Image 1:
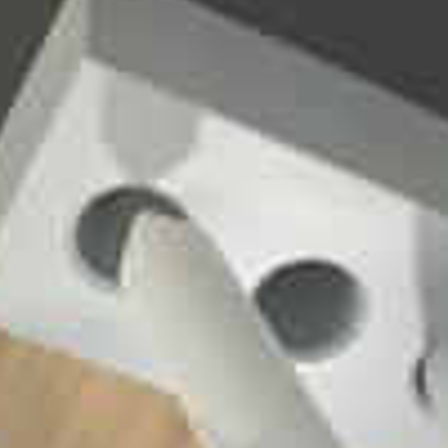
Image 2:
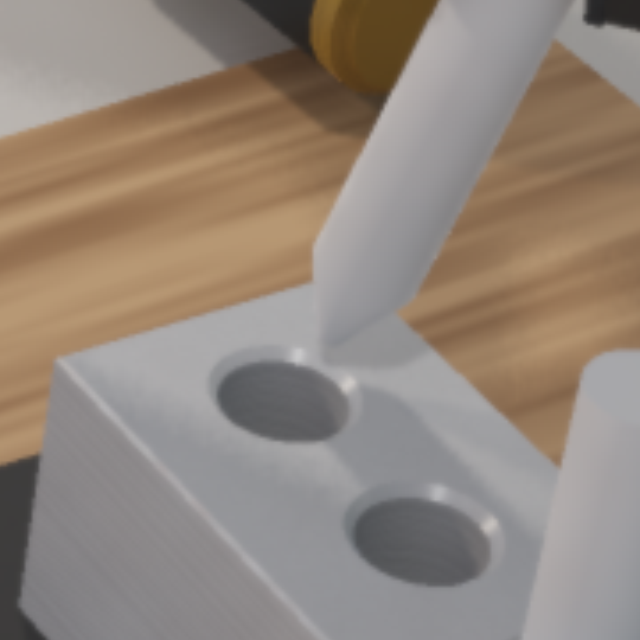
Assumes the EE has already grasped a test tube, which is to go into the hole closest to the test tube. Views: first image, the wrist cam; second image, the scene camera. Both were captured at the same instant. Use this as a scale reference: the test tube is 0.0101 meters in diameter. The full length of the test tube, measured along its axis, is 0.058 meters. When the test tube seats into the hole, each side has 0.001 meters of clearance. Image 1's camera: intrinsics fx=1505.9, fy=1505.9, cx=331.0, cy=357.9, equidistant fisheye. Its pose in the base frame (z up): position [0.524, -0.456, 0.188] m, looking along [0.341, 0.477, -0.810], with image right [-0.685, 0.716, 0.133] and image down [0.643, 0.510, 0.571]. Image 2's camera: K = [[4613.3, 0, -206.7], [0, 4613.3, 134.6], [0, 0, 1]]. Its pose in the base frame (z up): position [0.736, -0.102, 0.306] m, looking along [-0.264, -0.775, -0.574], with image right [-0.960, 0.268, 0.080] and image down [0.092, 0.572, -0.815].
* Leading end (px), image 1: (145, 222)
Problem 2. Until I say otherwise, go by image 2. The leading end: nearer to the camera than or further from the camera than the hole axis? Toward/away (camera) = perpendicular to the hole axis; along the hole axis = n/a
Further
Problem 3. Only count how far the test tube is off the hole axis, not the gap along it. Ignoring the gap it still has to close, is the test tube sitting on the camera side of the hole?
No
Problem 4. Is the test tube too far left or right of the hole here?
right
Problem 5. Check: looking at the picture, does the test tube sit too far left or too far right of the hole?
Too far right
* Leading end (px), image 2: (329, 336)
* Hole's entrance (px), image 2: (285, 393)
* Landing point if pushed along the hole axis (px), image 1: (144, 201)
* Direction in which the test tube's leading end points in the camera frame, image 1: [-0.37, -0.55, 0.75]
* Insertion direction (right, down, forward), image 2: [-0.08, 0.81, 0.57]
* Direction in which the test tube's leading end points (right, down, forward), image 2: [-0.27, 0.69, 0.67]
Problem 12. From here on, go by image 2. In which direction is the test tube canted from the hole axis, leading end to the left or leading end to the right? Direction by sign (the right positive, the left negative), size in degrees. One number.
-12.8
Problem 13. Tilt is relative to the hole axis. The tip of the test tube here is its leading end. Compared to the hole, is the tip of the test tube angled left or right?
Left.
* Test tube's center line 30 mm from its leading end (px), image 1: (240, 390)
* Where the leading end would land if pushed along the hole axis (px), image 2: (322, 374)
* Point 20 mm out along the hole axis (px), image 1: (136, 347)
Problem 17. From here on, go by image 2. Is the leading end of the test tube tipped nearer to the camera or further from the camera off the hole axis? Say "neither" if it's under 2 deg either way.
Further
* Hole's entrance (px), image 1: (132, 240)
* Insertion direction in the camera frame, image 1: [-0.13, -0.57, 0.81]
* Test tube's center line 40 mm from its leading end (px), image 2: (494, 24)
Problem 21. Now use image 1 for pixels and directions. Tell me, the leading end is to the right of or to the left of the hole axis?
Right
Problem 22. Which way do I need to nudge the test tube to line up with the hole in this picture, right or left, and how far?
Left, 1.5 mm
